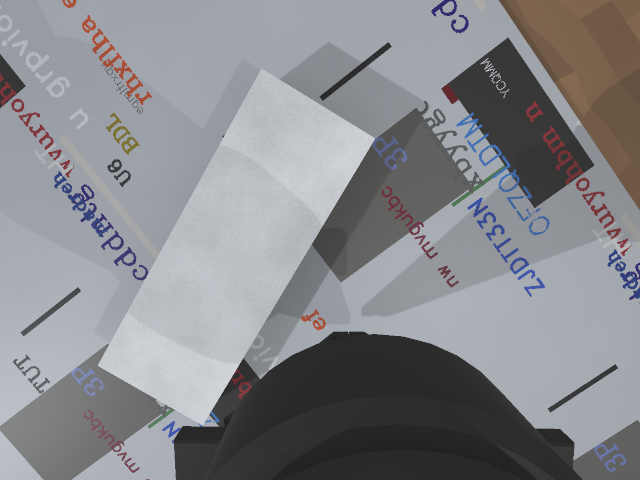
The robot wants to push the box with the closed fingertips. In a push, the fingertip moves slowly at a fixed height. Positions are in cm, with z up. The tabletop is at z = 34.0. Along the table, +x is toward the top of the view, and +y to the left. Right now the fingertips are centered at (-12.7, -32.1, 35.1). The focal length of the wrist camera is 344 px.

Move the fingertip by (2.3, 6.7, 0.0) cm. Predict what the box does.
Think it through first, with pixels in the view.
The push goes from (348, 335) to (211, 289).
In the view, it goes mostly left.
The center of mass is at (237, 253).
The push's line passes below the center of mass.
Pushing left, below the center of mass, turns it clockwise.
Answer: It slides, and turns clockwise by about 25° (seen from above).
